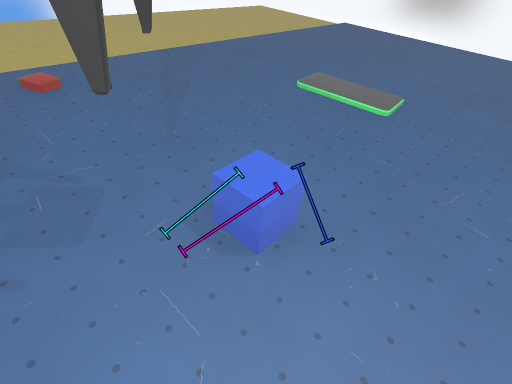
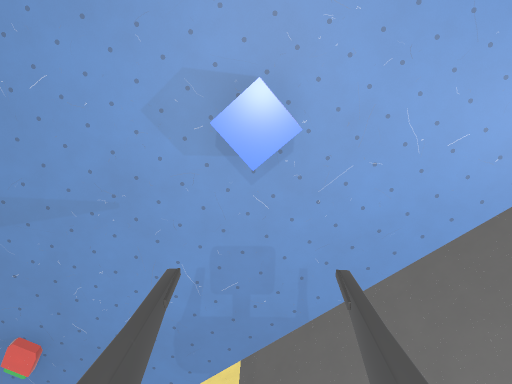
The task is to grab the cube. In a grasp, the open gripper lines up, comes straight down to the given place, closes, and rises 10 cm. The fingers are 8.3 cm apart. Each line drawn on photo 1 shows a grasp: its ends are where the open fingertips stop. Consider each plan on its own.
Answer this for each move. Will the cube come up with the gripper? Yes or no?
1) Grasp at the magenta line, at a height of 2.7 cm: No
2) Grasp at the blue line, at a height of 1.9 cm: No
